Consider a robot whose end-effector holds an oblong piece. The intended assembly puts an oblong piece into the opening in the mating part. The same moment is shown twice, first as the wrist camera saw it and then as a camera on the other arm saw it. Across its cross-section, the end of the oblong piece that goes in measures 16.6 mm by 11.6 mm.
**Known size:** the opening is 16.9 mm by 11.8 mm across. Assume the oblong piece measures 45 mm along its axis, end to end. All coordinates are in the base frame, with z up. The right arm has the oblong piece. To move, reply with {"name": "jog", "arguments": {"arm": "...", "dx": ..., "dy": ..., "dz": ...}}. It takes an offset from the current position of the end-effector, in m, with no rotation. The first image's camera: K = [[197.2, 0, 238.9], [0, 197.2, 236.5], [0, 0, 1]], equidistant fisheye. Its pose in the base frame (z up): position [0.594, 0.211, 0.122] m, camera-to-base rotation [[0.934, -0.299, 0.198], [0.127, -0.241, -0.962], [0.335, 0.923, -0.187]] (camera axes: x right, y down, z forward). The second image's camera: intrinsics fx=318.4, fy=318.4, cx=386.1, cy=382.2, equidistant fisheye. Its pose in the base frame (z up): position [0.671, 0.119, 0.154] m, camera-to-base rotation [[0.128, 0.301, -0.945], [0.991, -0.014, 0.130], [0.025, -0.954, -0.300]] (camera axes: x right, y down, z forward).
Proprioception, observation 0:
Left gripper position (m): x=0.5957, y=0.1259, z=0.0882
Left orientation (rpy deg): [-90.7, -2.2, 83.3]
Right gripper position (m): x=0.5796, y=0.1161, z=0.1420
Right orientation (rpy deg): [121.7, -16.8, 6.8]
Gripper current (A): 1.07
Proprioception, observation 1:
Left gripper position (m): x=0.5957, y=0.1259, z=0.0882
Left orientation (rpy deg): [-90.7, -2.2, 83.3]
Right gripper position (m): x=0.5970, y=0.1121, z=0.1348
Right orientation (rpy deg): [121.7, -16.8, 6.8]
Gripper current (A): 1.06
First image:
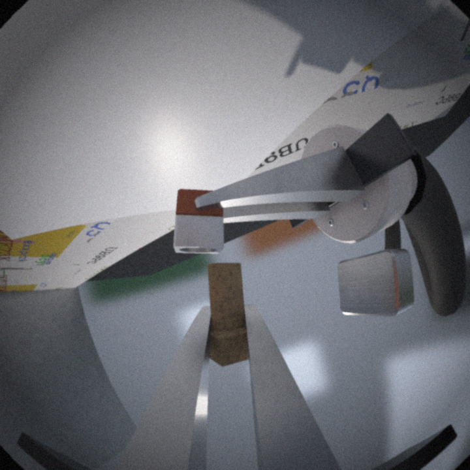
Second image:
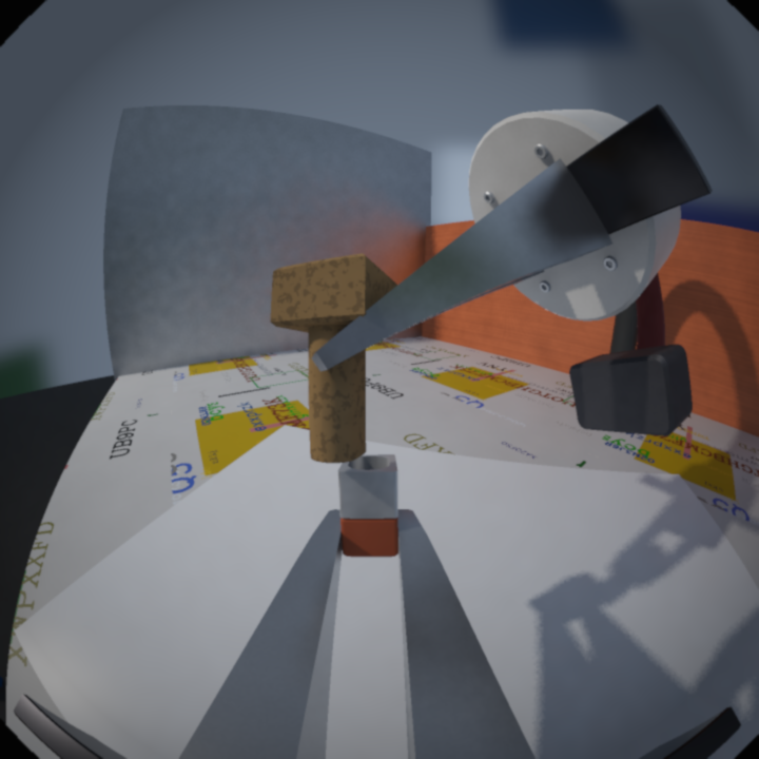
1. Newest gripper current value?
1.06 A
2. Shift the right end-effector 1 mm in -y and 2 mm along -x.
{"name": "jog", "arguments": {"arm": "right", "dx": -0.0020, "dy": -0.0010, "dz": 0.0000}}
